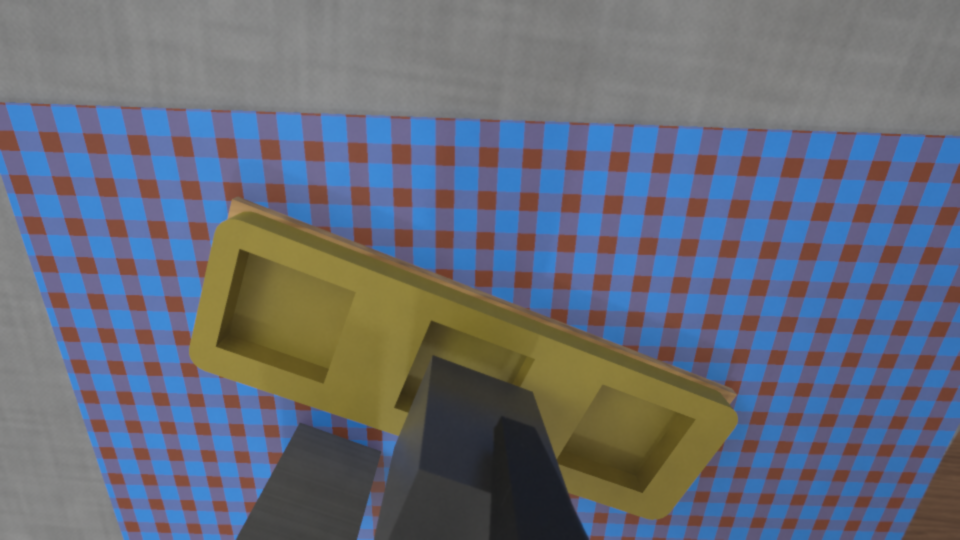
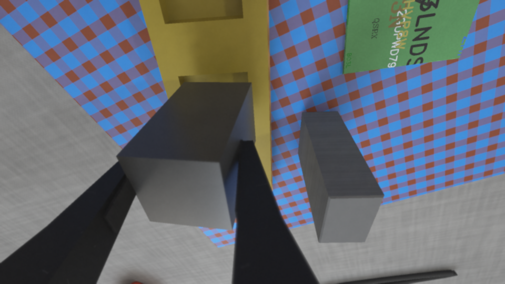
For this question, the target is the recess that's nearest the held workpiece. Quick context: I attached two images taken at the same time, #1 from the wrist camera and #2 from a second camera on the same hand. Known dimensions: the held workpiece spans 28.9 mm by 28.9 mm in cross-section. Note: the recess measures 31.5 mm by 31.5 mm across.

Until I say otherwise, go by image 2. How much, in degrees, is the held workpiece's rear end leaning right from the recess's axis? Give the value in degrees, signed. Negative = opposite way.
-9
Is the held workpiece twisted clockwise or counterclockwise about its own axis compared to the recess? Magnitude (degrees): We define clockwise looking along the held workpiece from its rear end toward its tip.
0°
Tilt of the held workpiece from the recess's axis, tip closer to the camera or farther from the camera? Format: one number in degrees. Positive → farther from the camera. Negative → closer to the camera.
-4
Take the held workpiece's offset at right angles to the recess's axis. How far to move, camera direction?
3 mm away from the camera.
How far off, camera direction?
3 mm too close to the camera.
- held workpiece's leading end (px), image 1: [462, 419]
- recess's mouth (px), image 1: [462, 384]
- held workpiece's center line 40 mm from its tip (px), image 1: [466, 527]
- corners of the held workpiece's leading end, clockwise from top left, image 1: [432, 354], [532, 391], [491, 479], [394, 447]
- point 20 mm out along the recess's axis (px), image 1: [459, 429]
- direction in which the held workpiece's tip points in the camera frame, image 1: [-0.05, -0.22, 0.97]
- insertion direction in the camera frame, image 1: [0.01, -0.37, 0.93]
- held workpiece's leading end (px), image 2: [222, 112]
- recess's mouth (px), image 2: [217, 105]
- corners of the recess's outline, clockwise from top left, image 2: [178, 76], [247, 71], [252, 130], [192, 133]
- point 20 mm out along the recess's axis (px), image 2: [212, 127]
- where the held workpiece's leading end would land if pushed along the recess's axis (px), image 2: [224, 101]
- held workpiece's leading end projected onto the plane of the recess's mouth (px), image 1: [464, 395]
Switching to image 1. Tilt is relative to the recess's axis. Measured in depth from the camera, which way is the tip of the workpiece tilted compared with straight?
Away from the camera
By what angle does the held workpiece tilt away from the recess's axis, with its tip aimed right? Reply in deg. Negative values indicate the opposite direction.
-3
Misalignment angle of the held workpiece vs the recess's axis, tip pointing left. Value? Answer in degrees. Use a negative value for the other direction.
+3
